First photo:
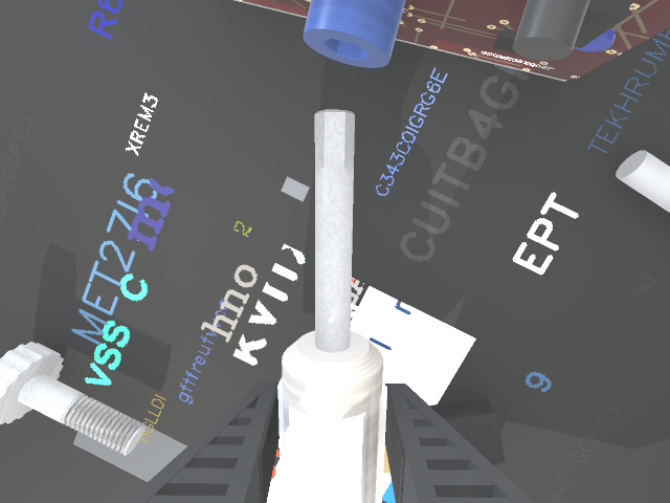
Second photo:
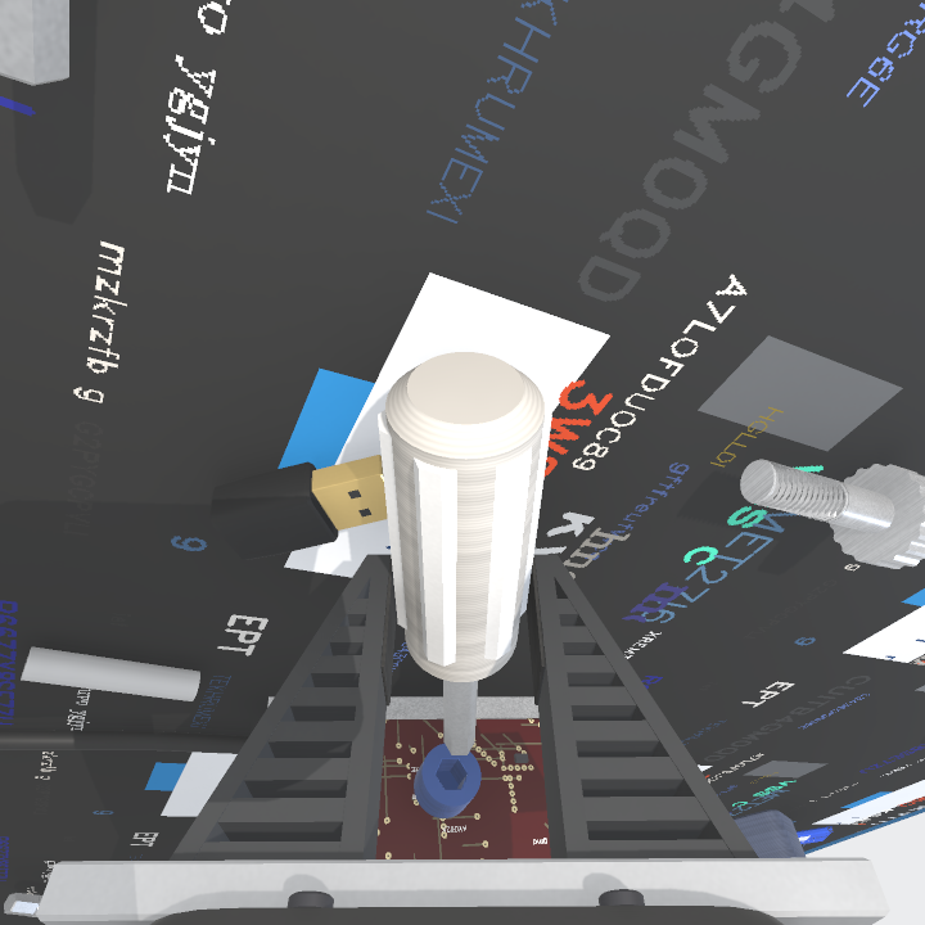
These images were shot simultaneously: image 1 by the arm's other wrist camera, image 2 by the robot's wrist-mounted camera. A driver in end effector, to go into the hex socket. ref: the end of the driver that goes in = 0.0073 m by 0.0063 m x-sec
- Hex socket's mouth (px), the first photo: (346, 50)
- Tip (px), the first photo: (334, 111)
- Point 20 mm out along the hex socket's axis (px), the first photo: (316, 168)
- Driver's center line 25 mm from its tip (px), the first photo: (333, 245)
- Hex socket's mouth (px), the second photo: (451, 773)
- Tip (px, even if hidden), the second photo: (459, 743)
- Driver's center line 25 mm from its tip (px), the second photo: (460, 692)
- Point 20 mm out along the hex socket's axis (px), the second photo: (473, 743)
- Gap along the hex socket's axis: 9 mm
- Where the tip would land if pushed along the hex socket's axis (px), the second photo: (450, 757)
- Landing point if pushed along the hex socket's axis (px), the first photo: (348, 58)

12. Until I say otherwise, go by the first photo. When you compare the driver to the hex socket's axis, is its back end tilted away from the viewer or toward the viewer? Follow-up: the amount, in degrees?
2° away

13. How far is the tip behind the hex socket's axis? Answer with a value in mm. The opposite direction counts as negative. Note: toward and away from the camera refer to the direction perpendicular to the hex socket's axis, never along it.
4

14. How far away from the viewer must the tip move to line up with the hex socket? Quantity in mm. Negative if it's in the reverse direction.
-4

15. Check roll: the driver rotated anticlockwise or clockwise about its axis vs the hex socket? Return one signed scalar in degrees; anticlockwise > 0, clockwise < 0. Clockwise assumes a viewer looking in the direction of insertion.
-7

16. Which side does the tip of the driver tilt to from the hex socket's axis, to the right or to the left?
Left

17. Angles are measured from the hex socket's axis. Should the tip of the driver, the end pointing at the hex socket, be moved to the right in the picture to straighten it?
Yes

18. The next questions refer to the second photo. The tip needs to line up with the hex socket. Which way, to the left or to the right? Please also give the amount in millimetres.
1 mm right

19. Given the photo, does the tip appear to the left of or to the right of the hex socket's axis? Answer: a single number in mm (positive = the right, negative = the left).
-1
